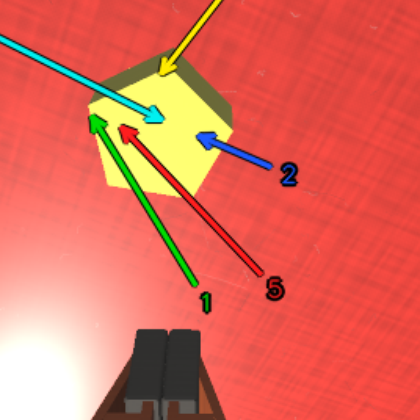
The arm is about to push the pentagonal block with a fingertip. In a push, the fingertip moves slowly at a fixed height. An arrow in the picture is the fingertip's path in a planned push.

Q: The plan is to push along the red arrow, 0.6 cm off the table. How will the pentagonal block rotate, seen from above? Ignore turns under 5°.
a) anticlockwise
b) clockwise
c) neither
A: b
